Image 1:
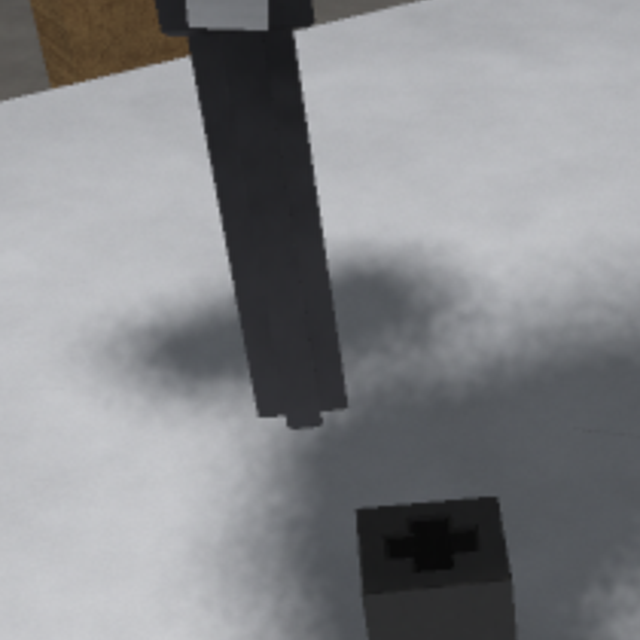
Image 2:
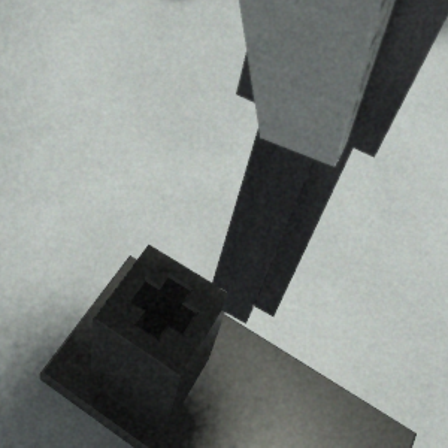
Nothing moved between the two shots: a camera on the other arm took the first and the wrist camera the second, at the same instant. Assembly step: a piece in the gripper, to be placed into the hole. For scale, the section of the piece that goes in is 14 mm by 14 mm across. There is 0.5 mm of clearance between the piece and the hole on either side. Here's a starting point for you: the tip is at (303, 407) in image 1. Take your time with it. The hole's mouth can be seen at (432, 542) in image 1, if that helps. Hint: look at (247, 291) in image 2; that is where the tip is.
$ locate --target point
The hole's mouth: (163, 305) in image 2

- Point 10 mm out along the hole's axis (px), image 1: (426, 493)
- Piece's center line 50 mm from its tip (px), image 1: (251, 98)
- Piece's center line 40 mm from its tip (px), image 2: (290, 178)
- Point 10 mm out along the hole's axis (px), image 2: (167, 286)
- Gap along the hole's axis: 28.2 mm
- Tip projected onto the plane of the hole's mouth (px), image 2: (225, 346)
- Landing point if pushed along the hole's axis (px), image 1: (326, 551)
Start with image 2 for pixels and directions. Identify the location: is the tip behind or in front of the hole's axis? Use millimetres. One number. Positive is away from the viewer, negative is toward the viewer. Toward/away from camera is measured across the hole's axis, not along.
-4.9
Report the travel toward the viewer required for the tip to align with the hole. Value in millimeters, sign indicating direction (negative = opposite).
-4.9
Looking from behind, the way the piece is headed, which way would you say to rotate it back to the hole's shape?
Clockwise.
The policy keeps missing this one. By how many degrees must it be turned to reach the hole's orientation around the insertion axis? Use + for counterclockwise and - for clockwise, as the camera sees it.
-3°
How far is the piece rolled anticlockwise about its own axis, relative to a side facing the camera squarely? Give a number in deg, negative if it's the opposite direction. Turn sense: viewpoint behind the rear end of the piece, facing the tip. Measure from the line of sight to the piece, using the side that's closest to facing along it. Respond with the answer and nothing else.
-5
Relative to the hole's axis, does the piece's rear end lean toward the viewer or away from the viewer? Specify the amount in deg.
0°
